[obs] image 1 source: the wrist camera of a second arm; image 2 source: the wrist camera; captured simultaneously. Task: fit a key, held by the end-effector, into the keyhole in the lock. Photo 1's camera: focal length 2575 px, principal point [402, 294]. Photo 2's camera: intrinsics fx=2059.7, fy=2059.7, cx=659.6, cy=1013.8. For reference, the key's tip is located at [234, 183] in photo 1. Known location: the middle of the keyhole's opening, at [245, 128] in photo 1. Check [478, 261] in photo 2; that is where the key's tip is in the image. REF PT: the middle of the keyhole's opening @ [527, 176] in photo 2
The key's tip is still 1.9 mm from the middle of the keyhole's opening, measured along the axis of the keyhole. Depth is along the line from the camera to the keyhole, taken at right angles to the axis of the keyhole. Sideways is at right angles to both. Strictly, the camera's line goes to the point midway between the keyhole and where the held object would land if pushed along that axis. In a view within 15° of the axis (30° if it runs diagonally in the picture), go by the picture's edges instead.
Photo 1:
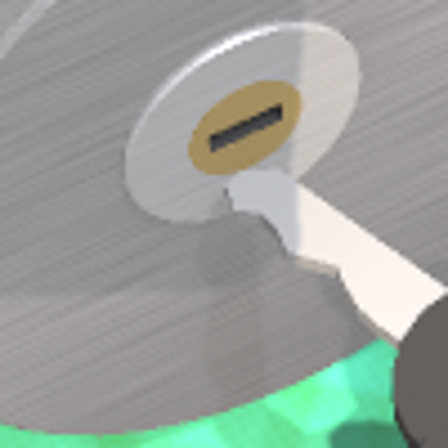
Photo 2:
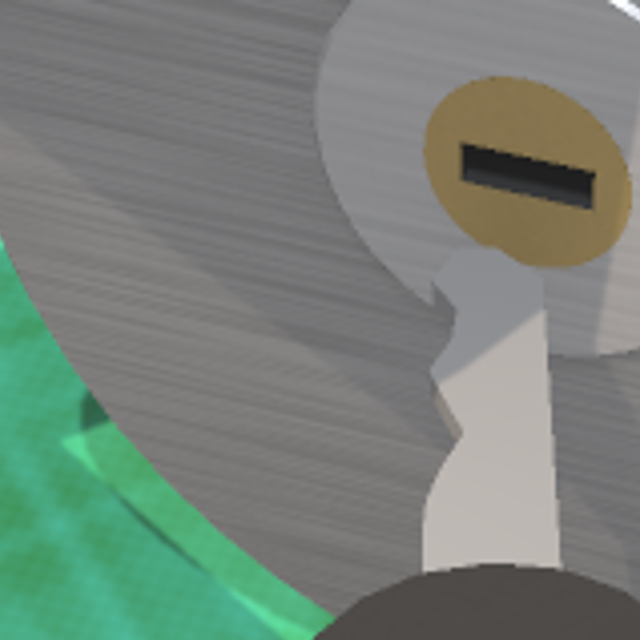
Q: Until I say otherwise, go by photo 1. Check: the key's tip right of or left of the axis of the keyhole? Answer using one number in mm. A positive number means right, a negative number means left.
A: -4.7
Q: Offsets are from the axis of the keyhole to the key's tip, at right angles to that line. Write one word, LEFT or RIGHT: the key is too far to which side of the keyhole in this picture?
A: LEFT
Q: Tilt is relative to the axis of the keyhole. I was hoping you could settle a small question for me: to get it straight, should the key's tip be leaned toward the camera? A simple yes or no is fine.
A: No
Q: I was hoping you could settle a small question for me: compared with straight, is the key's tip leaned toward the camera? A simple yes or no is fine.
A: Yes
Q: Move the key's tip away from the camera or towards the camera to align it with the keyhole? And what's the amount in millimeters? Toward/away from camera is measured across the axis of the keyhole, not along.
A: Towards, 5.1 mm
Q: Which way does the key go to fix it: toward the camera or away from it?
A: Toward the camera, 5.1 mm.
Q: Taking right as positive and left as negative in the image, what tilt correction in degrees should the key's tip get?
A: 18°
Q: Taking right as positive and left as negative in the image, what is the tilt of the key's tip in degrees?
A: -18°
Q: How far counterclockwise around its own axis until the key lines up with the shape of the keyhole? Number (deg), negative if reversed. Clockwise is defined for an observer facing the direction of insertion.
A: 0
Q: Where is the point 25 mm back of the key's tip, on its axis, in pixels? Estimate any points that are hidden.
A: [400, 303]
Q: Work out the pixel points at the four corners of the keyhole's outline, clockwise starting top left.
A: [208, 136], [281, 102], [282, 119], [210, 153]
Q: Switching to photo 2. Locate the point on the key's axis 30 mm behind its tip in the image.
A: [493, 604]
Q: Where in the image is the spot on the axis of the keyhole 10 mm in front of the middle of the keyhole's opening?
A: [481, 273]
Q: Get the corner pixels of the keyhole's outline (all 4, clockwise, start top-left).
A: [459, 141], [595, 171], [594, 210], [461, 181]
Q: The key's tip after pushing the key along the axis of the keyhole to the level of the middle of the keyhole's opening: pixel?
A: [486, 243]
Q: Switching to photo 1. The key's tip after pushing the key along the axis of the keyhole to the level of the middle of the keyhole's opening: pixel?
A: [226, 172]
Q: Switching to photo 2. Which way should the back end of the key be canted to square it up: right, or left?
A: It should be canted left.
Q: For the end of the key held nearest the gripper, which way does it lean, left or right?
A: right
